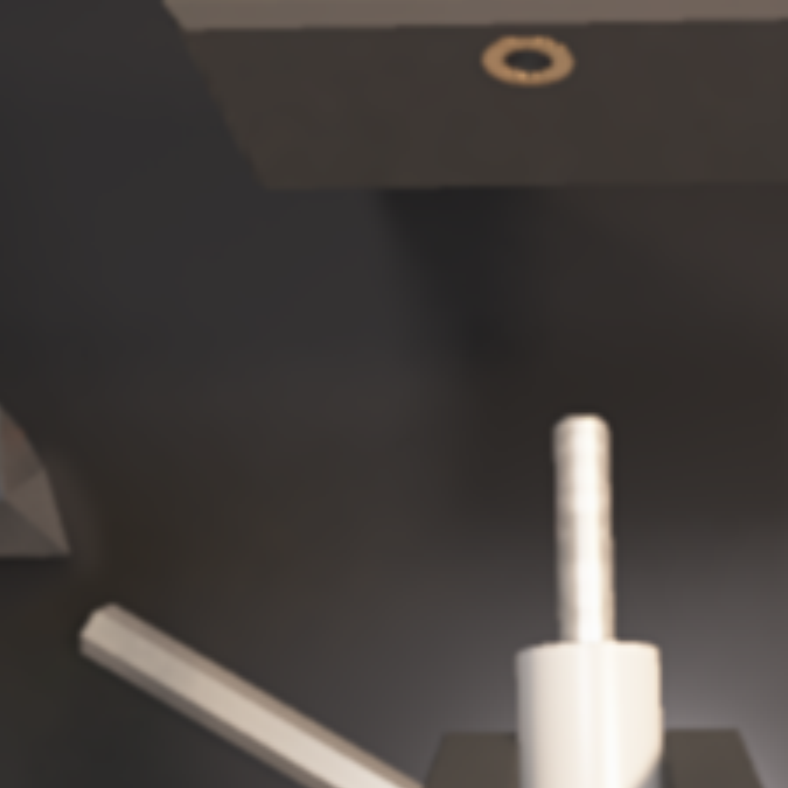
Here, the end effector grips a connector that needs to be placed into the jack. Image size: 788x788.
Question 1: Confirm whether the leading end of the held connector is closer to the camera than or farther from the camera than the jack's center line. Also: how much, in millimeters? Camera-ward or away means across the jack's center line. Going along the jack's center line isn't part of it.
6.2 mm farther
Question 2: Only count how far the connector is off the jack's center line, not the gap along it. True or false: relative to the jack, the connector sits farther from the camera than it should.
True
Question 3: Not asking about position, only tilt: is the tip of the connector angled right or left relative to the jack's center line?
left
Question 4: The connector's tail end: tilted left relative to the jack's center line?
no
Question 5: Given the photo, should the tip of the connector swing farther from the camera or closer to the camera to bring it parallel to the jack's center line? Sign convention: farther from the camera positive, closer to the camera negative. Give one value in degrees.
3
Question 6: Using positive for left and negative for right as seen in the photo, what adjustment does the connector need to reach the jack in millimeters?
+4.8 mm
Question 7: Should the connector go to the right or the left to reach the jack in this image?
The left
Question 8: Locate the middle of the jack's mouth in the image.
(528, 61)
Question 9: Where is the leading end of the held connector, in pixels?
(580, 420)
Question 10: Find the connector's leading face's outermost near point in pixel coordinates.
(581, 415)
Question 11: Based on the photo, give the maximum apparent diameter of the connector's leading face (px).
36
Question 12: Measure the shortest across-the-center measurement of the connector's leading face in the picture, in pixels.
10
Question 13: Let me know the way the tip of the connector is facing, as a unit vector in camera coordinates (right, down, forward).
[-0.03, -0.94, 0.33]
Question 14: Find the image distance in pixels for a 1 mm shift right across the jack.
12.4
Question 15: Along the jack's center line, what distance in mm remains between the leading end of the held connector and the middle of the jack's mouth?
28.4 mm
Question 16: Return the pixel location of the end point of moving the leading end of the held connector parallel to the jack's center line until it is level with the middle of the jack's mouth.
(585, 100)
